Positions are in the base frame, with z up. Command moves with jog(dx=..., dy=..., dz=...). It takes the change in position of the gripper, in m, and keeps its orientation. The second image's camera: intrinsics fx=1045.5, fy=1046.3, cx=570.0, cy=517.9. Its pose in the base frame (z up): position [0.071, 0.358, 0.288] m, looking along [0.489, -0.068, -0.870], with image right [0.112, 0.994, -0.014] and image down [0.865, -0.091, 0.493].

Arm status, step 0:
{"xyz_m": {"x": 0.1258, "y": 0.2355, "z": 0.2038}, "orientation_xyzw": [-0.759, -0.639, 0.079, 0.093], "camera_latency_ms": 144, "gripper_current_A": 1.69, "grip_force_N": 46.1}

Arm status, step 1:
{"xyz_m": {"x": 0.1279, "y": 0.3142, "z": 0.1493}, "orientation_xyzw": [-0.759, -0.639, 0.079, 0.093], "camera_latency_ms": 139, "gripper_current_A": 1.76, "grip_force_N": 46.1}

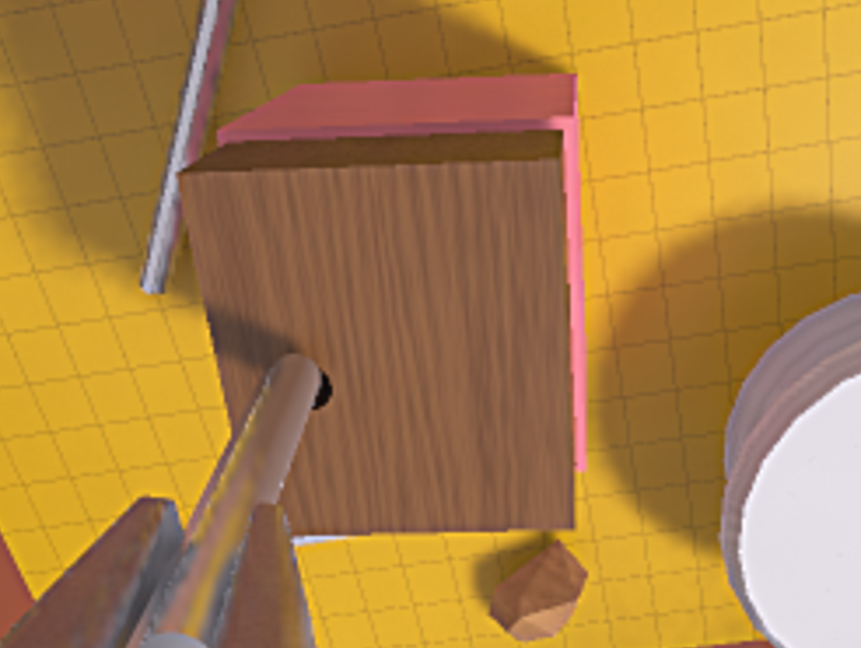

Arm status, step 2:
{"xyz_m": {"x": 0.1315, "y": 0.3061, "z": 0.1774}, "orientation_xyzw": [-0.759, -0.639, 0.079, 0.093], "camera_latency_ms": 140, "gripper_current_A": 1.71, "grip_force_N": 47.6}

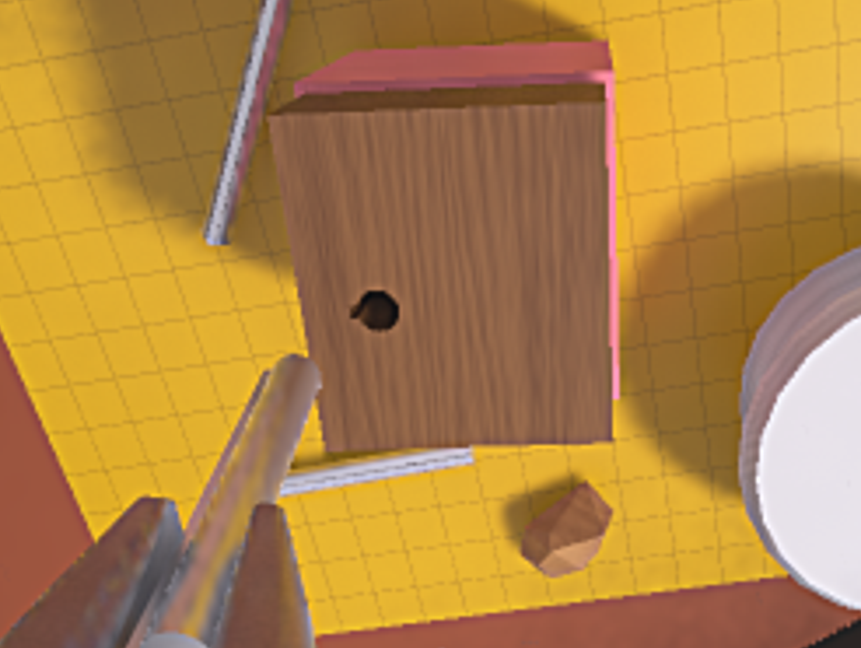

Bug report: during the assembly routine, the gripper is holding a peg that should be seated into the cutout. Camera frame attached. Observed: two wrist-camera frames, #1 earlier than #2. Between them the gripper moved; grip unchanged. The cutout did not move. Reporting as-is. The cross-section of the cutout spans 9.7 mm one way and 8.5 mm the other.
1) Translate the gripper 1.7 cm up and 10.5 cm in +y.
jog(dx=0.0000, dy=0.1050, dz=0.0170)
